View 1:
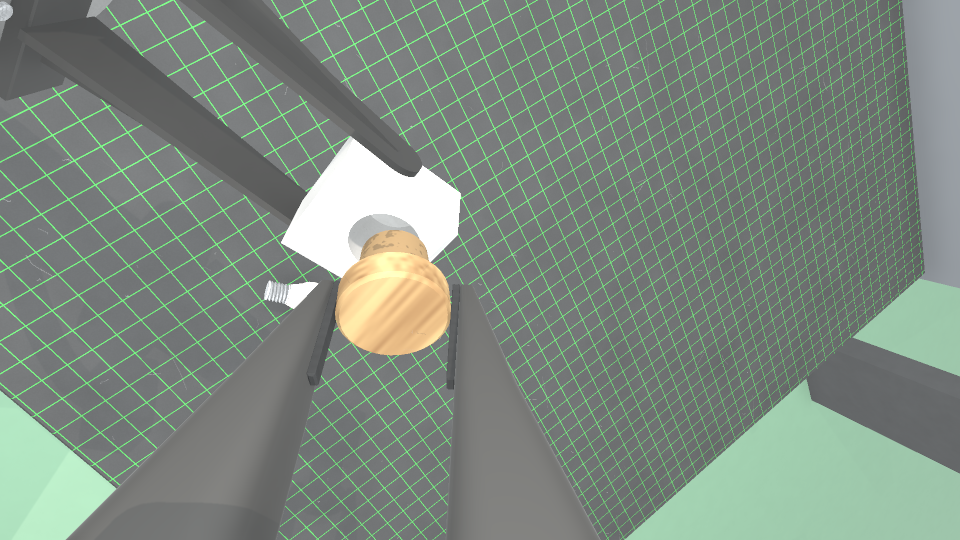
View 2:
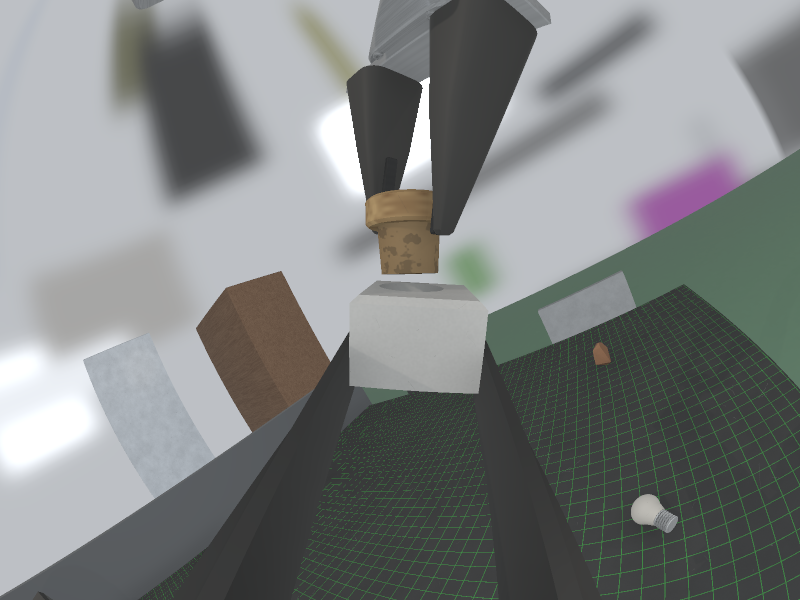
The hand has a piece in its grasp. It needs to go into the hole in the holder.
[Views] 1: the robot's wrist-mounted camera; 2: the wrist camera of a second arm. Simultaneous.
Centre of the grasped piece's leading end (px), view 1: [394, 257]
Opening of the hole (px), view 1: [384, 244]
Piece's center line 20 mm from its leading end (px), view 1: [394, 306]
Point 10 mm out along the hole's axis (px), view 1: [378, 266]
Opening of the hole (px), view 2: [411, 286]
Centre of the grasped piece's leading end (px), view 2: [409, 273]
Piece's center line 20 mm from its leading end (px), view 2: [408, 212]
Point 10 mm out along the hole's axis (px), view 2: [413, 255]
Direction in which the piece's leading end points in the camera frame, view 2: [0.03, 1.00, 0.07]
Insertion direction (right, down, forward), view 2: [-0.04, 0.98, 0.17]
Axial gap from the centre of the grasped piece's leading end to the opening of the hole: 3.8 mm
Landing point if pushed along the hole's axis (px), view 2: [409, 285]
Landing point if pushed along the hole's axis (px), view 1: [396, 249]
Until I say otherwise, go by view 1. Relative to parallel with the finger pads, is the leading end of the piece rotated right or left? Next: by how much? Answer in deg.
Left, 7 deg
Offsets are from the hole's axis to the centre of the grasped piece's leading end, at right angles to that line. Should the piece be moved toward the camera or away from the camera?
toward the camera
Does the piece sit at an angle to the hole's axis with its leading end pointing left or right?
Left
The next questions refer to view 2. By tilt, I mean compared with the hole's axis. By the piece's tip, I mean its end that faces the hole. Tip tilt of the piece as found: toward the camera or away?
As found, the tip is tilted 6° toward the camera.
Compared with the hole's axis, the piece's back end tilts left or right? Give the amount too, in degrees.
Left, 4 deg
